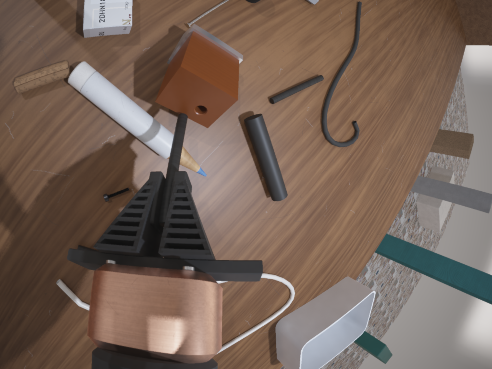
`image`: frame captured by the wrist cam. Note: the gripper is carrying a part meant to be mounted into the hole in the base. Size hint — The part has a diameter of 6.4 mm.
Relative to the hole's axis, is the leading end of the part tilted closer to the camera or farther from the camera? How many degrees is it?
Closer, 1 deg
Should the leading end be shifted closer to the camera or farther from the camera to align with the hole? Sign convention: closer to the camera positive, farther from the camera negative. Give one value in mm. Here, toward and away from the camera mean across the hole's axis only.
+5.6
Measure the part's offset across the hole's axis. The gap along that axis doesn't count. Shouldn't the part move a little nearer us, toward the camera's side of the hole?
Yes
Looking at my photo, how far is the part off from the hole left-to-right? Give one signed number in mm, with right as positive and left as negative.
-10.3 mm
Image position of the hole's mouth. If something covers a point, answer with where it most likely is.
(200, 110)
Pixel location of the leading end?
(182, 116)
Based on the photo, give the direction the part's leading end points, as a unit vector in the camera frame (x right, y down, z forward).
[-0.01, -0.87, 0.50]
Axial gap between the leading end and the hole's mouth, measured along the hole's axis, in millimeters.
2.6 mm
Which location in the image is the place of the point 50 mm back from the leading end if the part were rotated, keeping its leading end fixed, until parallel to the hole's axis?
(169, 184)
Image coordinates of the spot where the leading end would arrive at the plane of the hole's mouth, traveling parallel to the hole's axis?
(183, 113)
